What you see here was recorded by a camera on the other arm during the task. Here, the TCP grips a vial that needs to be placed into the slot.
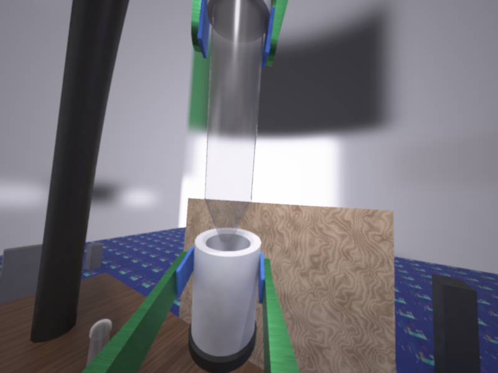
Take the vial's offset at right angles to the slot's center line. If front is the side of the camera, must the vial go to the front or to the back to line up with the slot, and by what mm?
To the back, 7.2 mm.

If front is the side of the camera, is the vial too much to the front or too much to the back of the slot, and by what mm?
Too much to the front, 7.2 mm.

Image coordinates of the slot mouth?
(228, 239)

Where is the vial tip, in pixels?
(226, 239)

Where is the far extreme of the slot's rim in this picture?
(229, 230)

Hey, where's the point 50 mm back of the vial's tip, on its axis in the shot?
(231, 151)

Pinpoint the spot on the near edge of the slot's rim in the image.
(228, 249)

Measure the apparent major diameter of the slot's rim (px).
45 px

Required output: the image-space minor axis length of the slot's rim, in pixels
19 px

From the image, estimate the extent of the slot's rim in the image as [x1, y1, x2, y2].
[206, 230, 250, 249]

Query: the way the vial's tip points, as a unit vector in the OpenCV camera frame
[-0.07, 0.99, 0.09]

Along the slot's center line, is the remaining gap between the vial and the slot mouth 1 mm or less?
no

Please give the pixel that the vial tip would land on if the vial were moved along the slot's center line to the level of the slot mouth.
(225, 244)
